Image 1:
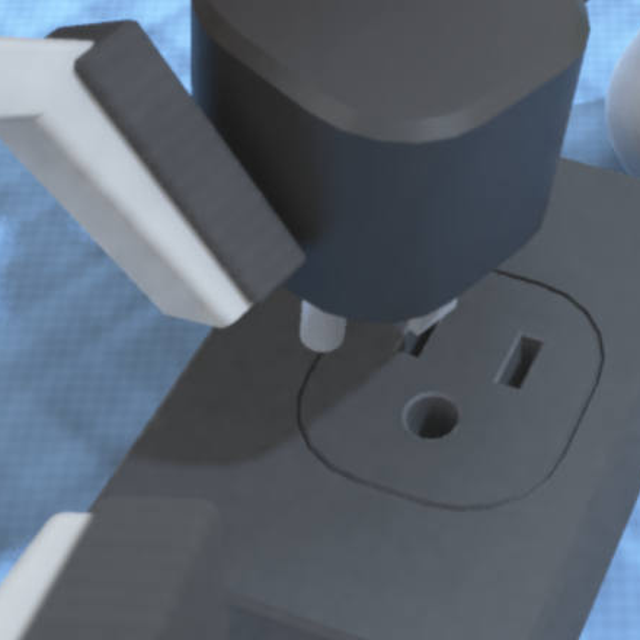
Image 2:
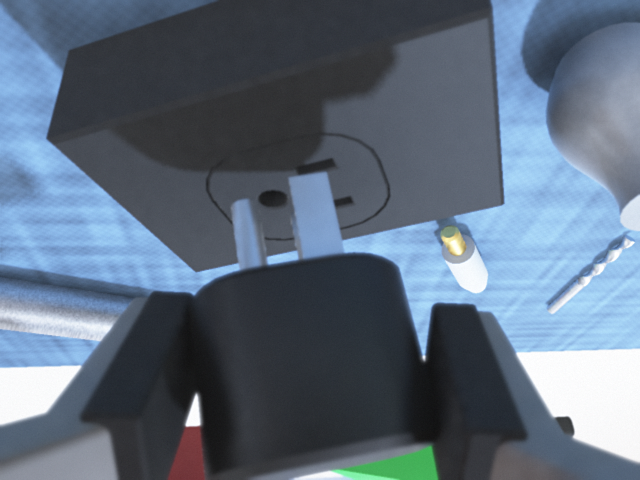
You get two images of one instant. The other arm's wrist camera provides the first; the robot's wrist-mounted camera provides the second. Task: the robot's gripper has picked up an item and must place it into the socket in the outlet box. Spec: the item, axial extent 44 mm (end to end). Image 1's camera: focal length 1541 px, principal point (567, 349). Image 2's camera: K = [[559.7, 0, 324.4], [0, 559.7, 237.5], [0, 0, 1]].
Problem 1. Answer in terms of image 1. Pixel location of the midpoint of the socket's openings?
(452, 376)
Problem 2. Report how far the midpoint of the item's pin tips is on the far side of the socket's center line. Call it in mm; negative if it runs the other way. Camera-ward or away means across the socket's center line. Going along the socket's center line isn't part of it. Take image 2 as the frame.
-9.8
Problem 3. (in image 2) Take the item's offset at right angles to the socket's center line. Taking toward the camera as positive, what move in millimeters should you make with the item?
-9.8 mm
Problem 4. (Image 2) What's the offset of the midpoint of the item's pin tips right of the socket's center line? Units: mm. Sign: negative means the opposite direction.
-4.2
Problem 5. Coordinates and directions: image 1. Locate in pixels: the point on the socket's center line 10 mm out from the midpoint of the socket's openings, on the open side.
(448, 321)
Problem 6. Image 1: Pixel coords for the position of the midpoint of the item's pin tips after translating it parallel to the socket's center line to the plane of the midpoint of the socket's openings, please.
(365, 355)
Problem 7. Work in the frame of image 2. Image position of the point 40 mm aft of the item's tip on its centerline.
(320, 436)
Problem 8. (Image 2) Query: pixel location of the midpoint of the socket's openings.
(300, 193)
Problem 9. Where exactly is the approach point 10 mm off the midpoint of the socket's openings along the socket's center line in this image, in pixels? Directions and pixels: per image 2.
(302, 236)
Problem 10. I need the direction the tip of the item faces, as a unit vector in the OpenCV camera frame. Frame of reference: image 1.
[-0.18, 0.63, 0.76]
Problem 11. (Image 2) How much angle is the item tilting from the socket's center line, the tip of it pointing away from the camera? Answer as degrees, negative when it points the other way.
-7
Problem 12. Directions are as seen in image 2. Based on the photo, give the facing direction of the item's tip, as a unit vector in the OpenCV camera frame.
[-0.19, -0.89, 0.41]
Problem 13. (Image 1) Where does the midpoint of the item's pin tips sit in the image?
(359, 310)
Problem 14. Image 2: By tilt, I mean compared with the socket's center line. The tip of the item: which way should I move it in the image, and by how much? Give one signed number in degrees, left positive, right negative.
-7°
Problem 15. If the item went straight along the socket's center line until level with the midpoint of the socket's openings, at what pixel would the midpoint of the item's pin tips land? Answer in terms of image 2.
(277, 162)
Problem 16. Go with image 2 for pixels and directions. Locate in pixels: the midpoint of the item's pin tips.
(278, 198)
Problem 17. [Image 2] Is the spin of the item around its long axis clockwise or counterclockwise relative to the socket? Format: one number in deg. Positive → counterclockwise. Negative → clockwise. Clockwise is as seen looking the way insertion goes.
-18
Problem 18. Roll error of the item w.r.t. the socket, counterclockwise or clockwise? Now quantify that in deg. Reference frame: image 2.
clockwise, 18 degrees
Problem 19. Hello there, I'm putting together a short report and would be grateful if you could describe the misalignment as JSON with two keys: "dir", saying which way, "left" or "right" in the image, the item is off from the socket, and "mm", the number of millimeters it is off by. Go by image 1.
{"dir": "left", "mm": 9.7}
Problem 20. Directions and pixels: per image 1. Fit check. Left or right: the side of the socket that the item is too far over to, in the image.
Left
